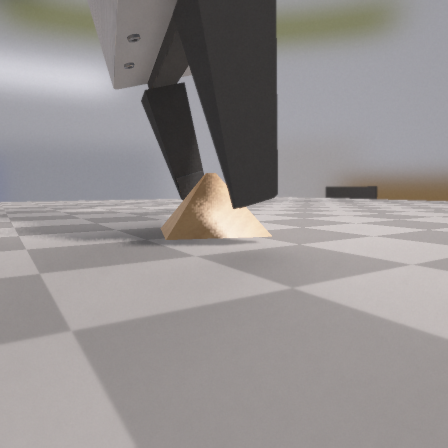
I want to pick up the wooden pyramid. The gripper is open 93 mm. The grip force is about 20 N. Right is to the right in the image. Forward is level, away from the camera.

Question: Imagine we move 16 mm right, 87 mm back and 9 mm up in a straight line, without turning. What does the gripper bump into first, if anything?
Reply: The wooden pyramid
